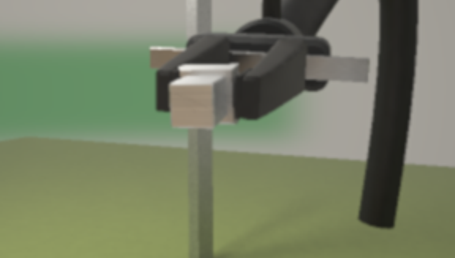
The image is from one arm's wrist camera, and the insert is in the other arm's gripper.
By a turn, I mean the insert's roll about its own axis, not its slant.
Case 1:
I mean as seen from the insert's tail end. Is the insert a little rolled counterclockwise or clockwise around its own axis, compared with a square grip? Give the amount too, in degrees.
4° clockwise
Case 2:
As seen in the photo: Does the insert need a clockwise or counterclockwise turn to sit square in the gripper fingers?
Clockwise
